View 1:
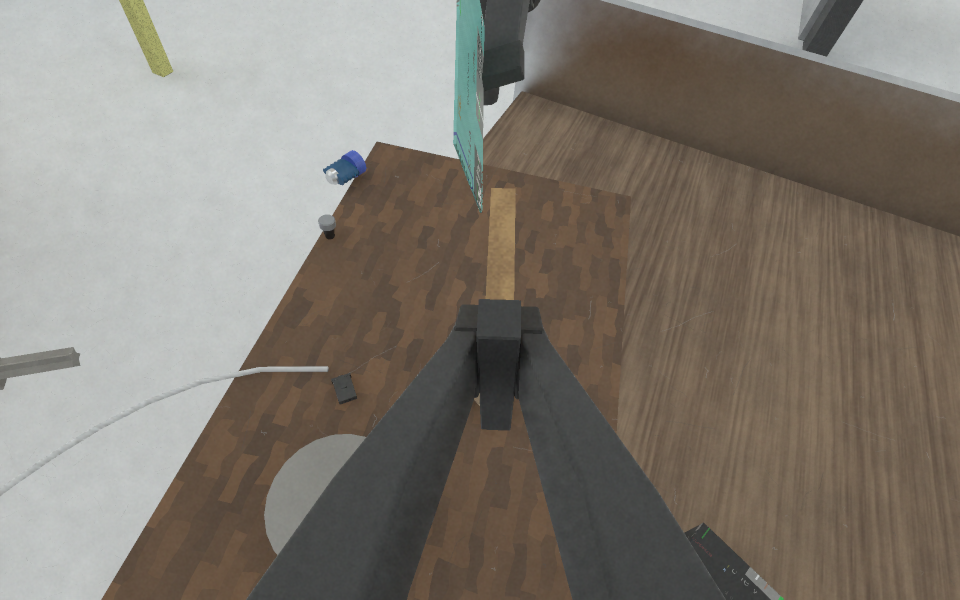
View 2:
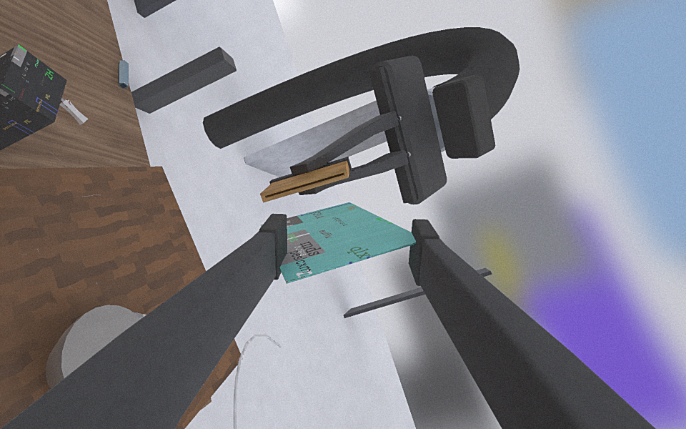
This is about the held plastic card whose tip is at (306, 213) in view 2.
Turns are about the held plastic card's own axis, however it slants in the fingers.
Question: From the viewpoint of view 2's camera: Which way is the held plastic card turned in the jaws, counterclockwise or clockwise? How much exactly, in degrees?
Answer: 13° counterclockwise

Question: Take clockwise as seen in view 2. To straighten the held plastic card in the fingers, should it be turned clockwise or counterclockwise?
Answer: clockwise

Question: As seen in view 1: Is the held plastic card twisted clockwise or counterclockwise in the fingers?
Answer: clockwise

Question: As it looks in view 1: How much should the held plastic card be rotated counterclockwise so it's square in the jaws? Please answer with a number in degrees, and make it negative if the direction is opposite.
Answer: 13
